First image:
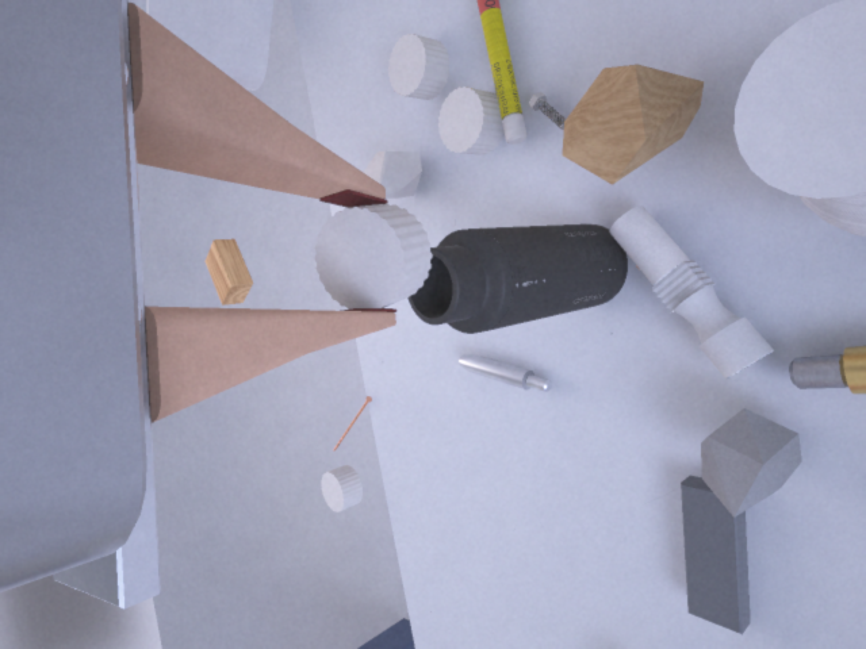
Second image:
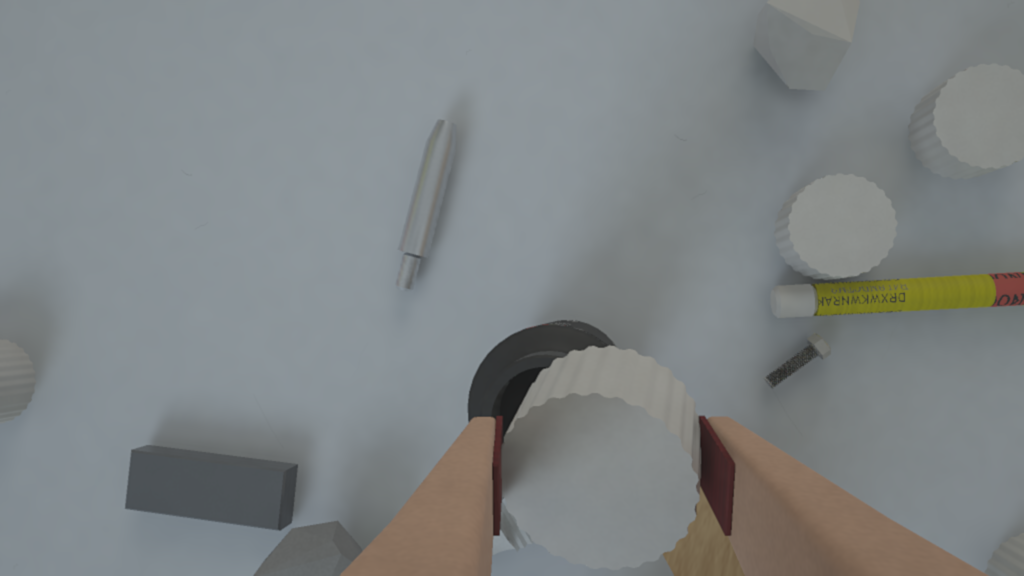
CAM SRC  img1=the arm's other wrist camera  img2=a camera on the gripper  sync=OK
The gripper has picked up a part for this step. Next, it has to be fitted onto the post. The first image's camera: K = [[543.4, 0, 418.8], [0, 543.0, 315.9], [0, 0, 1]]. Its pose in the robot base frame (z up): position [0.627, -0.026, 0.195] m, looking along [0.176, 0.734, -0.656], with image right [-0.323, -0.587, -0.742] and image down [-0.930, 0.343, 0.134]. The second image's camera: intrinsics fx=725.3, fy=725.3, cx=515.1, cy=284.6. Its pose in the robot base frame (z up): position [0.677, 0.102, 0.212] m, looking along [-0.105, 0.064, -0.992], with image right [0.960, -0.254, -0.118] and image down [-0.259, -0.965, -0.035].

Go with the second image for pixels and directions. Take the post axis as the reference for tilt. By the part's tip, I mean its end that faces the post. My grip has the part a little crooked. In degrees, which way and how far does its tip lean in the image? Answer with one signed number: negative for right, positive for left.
-8°
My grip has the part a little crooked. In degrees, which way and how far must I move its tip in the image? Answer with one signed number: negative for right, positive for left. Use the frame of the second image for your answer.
8°
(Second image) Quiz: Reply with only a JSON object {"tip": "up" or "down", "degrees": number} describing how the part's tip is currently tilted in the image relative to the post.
{"tip": "up", "degrees": 20}
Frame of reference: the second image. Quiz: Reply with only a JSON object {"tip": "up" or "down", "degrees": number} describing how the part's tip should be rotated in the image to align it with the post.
{"tip": "down", "degrees": 20}
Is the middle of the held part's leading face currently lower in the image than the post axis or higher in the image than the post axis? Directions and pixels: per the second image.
higher
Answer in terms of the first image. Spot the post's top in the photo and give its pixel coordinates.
(429, 286)
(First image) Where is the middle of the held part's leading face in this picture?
(387, 253)
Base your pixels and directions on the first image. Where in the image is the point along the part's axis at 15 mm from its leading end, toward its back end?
(359, 261)
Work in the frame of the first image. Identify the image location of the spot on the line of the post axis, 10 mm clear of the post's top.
(403, 290)
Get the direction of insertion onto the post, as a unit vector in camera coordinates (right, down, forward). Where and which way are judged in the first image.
[0.74, -0.13, 0.66]
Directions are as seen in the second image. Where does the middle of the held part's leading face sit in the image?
(609, 427)
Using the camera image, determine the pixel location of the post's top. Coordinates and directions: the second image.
(544, 421)
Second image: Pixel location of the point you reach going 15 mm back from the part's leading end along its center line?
(595, 482)
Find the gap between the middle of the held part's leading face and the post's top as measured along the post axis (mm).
12.6 mm
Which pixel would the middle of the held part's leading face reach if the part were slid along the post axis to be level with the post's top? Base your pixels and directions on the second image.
(609, 415)
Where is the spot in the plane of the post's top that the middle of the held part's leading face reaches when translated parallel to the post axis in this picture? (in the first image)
(421, 250)
